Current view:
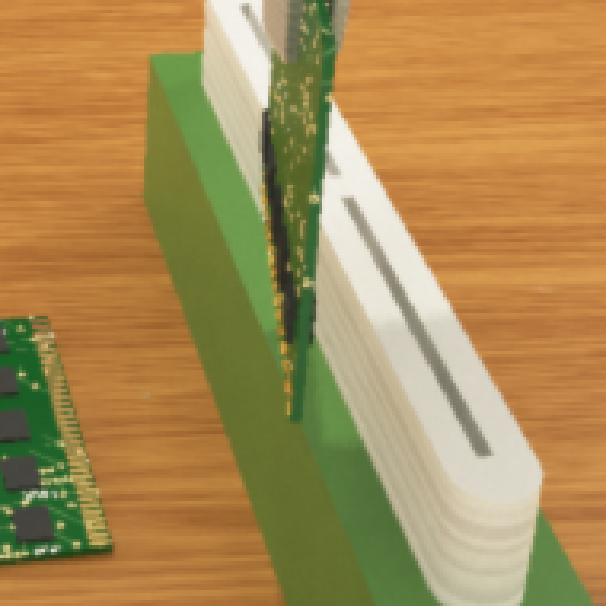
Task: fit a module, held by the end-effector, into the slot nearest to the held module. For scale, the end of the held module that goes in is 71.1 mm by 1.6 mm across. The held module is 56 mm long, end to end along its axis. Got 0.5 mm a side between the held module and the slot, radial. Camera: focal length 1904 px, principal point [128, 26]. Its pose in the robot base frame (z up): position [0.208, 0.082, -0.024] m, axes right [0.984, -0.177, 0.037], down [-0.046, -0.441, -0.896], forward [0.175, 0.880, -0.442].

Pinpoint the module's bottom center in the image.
[278, 294]
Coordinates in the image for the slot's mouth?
[408, 312]
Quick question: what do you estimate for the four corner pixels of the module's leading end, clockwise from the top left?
[260, 194], [270, 195], [300, 417], [289, 417]
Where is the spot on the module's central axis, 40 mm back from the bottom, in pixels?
[299, 53]
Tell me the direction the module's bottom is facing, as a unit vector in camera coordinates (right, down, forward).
[-0.05, 0.93, 0.36]
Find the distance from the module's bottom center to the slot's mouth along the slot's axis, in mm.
9 mm
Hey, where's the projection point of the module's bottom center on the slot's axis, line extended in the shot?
[414, 266]
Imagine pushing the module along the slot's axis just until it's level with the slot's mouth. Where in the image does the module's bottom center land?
[274, 341]
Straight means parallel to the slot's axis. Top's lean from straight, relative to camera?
5° away from the camera.
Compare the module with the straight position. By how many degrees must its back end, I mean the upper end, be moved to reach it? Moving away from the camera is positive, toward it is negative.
-5°
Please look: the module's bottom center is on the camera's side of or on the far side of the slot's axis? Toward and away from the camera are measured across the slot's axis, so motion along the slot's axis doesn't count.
camera's side
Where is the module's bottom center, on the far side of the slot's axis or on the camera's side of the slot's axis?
camera's side
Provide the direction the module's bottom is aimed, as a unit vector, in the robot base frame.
[-0.03, -0.08, -1.00]
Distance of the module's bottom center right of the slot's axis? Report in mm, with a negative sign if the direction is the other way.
-20
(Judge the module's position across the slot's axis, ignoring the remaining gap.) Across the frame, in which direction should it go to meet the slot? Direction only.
right
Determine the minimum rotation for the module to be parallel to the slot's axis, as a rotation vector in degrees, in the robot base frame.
[5, -1, 0]
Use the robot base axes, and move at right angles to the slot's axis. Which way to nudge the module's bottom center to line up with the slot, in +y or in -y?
+y
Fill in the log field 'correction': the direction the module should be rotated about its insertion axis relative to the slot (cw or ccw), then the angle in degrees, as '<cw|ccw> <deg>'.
ccw 11
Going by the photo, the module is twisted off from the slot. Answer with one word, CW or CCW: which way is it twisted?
CW
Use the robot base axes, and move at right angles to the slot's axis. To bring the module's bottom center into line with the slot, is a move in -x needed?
no
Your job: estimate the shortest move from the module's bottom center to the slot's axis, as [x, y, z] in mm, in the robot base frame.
[23.4, 4.8, 0.0]
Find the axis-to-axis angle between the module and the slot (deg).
5 degrees
